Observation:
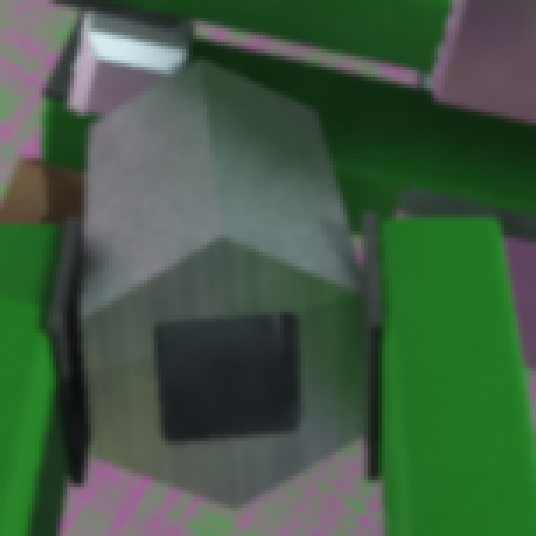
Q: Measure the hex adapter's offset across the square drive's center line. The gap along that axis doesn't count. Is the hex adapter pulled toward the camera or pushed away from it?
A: pushed

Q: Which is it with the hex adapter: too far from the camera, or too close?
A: Too far from the camera, 1.0 mm.

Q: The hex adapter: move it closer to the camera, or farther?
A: Closer

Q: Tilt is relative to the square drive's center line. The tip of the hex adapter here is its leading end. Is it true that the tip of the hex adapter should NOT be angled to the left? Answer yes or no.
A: yes

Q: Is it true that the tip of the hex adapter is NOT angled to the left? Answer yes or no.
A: no

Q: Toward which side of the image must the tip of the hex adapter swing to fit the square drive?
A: Right

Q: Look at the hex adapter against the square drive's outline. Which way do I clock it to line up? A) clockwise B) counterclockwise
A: A

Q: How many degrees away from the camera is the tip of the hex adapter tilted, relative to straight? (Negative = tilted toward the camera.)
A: 17°

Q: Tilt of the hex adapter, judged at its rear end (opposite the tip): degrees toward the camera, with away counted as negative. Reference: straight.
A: 17°

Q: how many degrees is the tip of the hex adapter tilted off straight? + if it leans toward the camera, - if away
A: -17°

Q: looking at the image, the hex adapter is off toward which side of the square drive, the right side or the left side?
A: the right side

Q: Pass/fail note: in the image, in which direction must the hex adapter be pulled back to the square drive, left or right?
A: Left

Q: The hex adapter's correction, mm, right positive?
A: -10.5 mm
